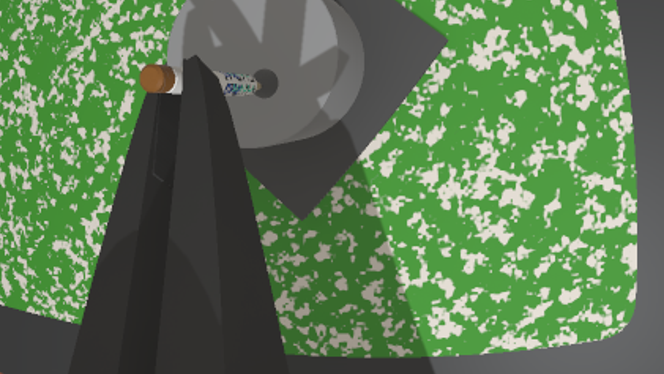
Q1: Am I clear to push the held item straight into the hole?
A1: Yes. It's lined up and straight, so guide it straight in.
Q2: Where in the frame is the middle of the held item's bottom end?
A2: (262, 86)
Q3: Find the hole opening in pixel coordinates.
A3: (264, 83)
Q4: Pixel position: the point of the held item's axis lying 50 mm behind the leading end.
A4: (206, 82)
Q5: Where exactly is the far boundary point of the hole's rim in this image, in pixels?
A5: (250, 82)
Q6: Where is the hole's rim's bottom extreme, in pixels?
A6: (263, 98)
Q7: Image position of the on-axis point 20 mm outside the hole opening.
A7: (245, 82)
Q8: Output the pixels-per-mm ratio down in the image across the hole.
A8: 2.4
